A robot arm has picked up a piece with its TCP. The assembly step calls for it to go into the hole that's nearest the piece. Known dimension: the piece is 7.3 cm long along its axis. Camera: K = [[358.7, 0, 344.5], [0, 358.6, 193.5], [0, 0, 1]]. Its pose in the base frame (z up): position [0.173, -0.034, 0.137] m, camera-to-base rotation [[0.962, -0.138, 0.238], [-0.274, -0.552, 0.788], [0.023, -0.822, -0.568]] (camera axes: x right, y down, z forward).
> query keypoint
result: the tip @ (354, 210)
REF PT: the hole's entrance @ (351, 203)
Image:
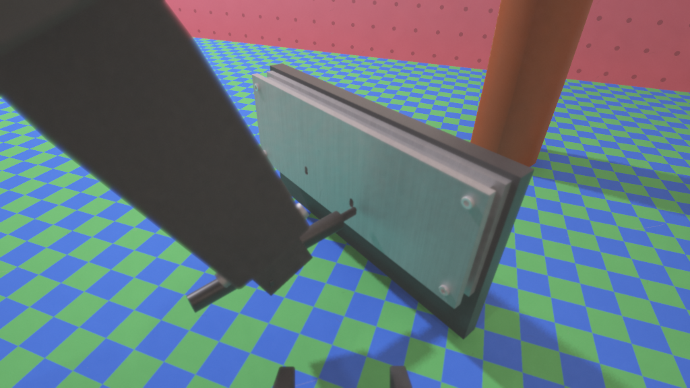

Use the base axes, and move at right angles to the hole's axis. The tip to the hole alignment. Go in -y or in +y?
+y
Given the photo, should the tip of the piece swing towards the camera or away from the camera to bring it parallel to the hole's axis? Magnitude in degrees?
Away, 3°
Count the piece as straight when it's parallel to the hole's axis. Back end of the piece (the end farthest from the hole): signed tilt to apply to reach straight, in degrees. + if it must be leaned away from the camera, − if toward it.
-3°
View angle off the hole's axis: 57°
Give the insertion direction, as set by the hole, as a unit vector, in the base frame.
[0.92, 0.40, 0.00]
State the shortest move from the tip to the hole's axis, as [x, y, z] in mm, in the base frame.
[-2.0, 4.5, 0.3]
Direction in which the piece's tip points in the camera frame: [0.77, -0.41, 0.50]
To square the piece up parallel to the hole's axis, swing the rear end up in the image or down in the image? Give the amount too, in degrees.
Up, 3°
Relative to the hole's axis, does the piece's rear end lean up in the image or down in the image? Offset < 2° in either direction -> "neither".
Down
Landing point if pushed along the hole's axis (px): (358, 208)
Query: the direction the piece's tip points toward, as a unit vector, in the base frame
[0.91, 0.40, 0.07]
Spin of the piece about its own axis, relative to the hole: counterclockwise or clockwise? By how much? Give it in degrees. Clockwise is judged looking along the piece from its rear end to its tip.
Hard to tell from this view: somewhere between 43° clockwise and 1° counterclockwise. A closer look or another angle would help.
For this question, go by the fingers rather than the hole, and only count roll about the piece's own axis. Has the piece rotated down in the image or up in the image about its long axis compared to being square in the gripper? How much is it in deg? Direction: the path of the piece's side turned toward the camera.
Hard to tell from this view: probably between 5° up and 38° down. I'd look again from closer, or from another side.
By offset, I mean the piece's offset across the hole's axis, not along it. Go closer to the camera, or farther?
Farther.
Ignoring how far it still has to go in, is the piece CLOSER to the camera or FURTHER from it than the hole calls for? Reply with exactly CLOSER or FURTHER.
CLOSER
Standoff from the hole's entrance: 2.1 mm
